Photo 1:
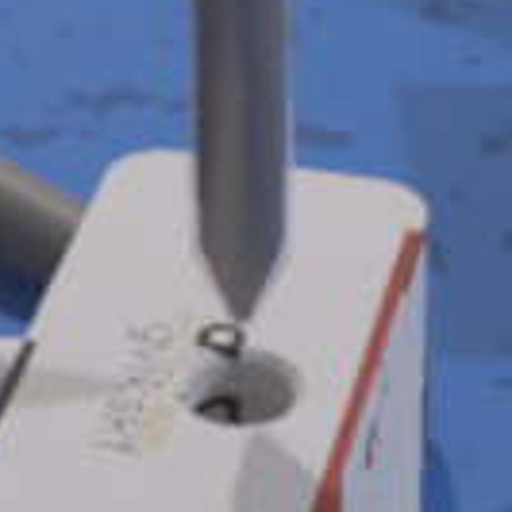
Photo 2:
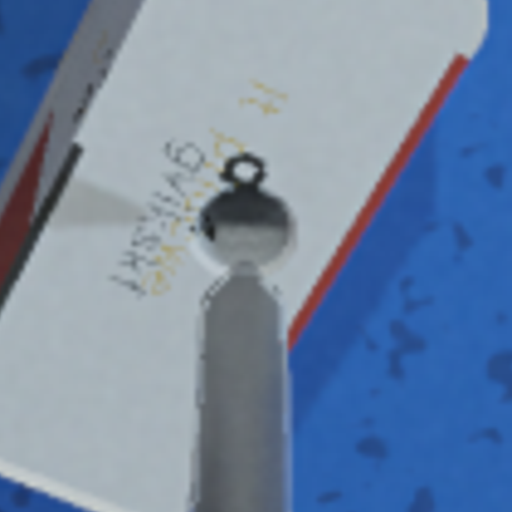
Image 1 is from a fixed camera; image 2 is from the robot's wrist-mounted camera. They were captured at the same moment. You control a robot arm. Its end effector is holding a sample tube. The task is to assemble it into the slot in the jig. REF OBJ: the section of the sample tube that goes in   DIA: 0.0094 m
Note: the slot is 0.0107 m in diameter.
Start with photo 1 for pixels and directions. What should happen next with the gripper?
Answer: It's lined up and straight, so guide it straight in.
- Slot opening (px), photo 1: (238, 385)
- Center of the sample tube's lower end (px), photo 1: (241, 322)
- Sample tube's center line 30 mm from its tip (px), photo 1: (240, 44)
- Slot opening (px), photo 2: (243, 233)
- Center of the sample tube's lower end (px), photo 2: (244, 269)
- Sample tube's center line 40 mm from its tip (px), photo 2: (239, 498)
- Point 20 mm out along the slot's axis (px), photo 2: (241, 331)
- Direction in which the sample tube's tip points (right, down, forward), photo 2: [0.01, -0.55, 0.83]
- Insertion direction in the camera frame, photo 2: [0.01, -0.55, 0.83]
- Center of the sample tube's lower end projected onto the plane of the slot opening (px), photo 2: (244, 235)
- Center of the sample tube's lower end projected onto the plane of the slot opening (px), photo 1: (241, 386)
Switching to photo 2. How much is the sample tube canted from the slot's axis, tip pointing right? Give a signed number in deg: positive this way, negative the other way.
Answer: 0
